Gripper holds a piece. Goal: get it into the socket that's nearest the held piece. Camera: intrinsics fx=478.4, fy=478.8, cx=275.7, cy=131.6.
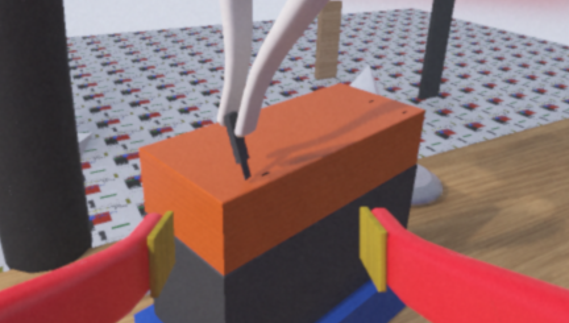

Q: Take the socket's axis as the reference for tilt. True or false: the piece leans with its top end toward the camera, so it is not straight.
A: False
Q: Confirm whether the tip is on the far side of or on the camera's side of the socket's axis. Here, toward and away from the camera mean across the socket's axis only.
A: Camera's side
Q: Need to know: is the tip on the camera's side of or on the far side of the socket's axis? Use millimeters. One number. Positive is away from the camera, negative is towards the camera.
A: -6.8
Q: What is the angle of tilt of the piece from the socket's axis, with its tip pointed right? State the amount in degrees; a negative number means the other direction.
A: 14
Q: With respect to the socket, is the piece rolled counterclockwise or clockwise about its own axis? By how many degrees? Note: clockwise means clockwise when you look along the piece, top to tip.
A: Can't tell exactly from this view: somewhere between 18° clockwise and 40° counterclockwise. I'd look again from closer, or from another side.
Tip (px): (247, 178)
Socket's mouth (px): (265, 173)
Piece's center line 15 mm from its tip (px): (238, 145)
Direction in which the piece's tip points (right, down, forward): [0.22, 0.92, 0.31]
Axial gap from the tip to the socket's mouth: 1.6 mm
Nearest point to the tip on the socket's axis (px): (265, 170)
